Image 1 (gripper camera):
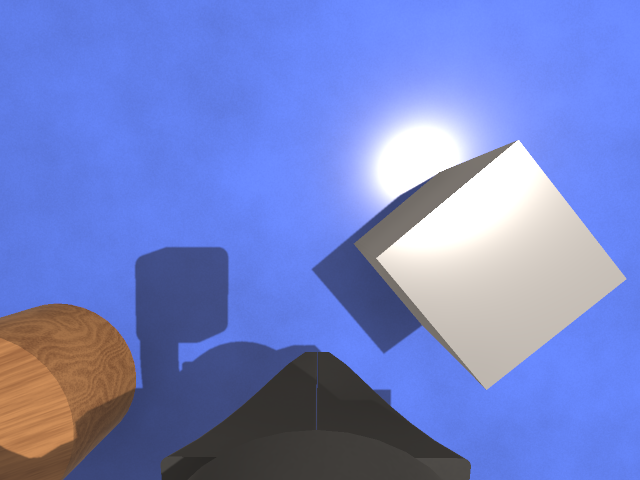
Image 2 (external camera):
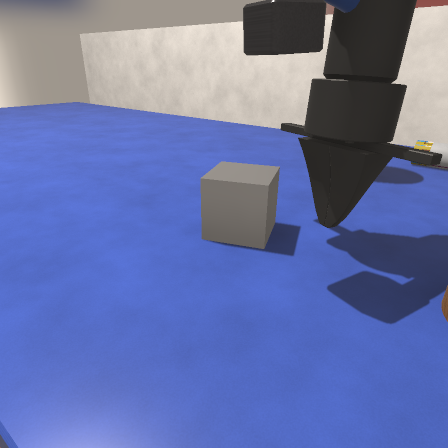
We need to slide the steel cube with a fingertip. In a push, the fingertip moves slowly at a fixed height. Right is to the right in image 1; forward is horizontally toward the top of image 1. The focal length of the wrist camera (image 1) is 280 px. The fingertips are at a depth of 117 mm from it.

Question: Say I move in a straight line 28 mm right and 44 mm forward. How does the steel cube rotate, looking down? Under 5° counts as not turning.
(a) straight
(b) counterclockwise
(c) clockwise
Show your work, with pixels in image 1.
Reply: The push goes from [317, 359] to [385, 255].
In image 1, it goes mostly up.
The center of mass is at [457, 257]. Projected to the push's height, it's at [444, 253].
The push's line passes left of the center of mass.
Pushing up, left of the center of mass, turns it clockwise.
Answer: c

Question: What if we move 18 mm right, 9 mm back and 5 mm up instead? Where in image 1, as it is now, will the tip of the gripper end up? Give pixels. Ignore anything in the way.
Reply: [361, 385]

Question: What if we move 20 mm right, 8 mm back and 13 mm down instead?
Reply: [360, 363]

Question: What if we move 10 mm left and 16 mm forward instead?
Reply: [292, 321]

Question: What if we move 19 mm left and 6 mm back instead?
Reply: [272, 374]
